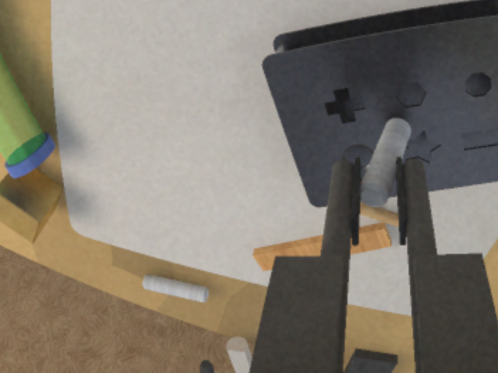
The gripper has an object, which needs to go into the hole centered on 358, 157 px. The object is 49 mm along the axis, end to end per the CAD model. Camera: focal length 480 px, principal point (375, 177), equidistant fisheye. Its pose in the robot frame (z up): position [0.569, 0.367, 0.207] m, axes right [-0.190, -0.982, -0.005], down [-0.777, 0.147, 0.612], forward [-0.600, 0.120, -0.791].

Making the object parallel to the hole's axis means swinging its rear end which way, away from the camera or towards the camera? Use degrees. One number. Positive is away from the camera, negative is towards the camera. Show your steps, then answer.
Leading end at (398, 127)
30 mm back along its center line: (383, 167)
If it were straight, that would be at (401, 168)
The difference has a component of 0.3 px away from the camera
At about 2.08 px/mm, that's 0.3 / 2.08 = 0.1 mm
Its rear end leans asin(0.1 / 30) = 0° that way
=> 0
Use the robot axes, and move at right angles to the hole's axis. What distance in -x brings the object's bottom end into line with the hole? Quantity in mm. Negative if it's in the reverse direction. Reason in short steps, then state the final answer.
Move right ≈ -18.1 mm, along [-0.19, -0.98, 0.00]
Move away from the camera ≈ 18.7 mm, along [-0.98, 0.19, 0.00]
x: -18.1 × -0.19 + 18.7 × -0.98 = -14.9 mm
=> +14.9
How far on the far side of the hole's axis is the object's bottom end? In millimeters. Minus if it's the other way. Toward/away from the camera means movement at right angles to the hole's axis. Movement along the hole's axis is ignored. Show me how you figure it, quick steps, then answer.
Leading end at (398, 127), hole at (358, 157)
Gap along the axis ≈ 3.3 mm
Pushed straight in, it lands at (398, 123)
Its miss has a component of 34.5 px towards the camera
Scale that way ≈ 1.84 px/mm
Offset = 34.5 / 1.84 = 18.8 mm
=> -18.8
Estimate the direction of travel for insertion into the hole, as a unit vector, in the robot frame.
[0.00, 0.00, -1.00]
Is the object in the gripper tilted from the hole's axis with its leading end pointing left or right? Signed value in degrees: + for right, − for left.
+13
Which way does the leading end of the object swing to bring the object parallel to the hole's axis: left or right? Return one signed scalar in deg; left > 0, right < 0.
+13
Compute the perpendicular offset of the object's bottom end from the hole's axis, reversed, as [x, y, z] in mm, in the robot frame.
[-14.9, 21.4, 0.0]
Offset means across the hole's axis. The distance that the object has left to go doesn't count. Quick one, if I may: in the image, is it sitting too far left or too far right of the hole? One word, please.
right
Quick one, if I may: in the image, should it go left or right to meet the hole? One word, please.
left
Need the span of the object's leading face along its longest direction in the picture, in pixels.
18
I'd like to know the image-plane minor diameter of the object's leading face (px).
15
